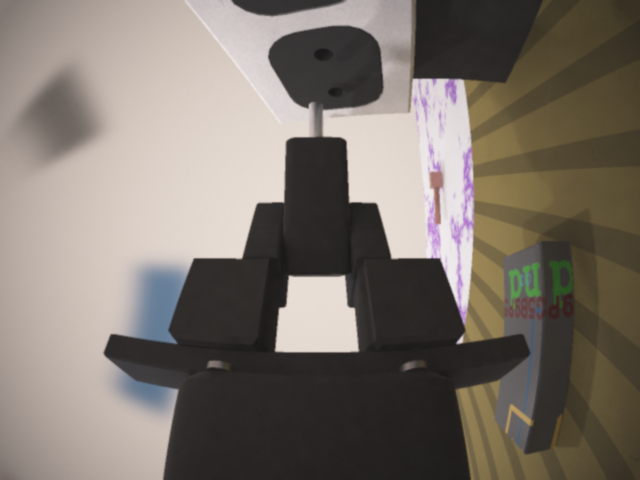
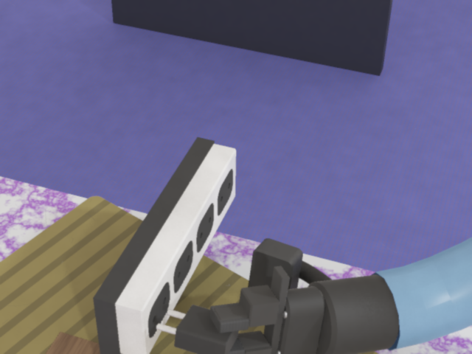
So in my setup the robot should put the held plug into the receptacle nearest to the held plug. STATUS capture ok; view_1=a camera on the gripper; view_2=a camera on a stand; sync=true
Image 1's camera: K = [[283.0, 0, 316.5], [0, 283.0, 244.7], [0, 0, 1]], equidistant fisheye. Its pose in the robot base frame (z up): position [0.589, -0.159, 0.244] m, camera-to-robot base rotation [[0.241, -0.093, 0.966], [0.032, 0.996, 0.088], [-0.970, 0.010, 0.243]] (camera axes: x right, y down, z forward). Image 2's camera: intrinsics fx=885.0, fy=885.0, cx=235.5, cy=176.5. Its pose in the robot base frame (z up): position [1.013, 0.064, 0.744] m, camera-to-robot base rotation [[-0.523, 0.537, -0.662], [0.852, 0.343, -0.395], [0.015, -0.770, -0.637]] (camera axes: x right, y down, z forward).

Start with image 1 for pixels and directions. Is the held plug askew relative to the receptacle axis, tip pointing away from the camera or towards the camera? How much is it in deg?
1° away
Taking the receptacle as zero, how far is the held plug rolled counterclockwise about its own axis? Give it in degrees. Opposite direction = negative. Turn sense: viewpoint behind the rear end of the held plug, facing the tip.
-14
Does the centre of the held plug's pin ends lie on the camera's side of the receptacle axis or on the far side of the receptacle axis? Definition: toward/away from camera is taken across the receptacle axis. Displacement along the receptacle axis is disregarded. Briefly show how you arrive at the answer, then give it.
Image 1: tip at (316, 120), receptacle at (330, 74)
Image 2: tip at (162, 318), receptacle at (159, 309)
Let g be the gap along the axis, d the offset away from image 1's camera, and s the offset to the right in image 1
s ≈ -4.4 mm
In image 1 it looks 15.9 mm out along the axis: 0.75 g + 0.66 d + 0.02 s = 15.9
In image 2 it looks 3.9 mm out along the axis: 0.96 g - 0.23 d + 0.18 s = 3.9
Solving: g = 8.4 mm, d = 14.7 mm
Final answer: far side
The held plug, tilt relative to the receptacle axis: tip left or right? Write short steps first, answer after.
Tip at (316, 120)
50 mm back along its center line: (317, 268)
If it were straight, that would be at (312, 268)
The difference has a component of 4.4 px right
At about 3.35 px/mm, that's 4.4 / 3.35 = 1.3 mm
Its rear end leans asin(1.3 / 50) = 1° that way, so its tip points left
Final answer: left
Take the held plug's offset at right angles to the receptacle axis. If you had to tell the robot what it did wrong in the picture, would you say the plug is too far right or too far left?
I'd say it's too far left.
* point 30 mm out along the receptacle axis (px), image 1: (330, 159)
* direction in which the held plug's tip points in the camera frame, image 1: [-0.01, -0.99, 0.13]
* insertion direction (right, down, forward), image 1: [0.02, -0.99, 0.12]
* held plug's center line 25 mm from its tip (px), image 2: (195, 328)
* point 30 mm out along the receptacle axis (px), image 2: (197, 320)
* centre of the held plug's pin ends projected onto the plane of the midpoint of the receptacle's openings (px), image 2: (151, 315)
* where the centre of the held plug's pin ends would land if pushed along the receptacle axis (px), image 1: (316, 100)
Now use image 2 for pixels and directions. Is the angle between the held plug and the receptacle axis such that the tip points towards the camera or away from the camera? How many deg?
1° towards
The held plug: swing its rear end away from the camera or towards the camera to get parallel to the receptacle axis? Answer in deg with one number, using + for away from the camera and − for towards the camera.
-1
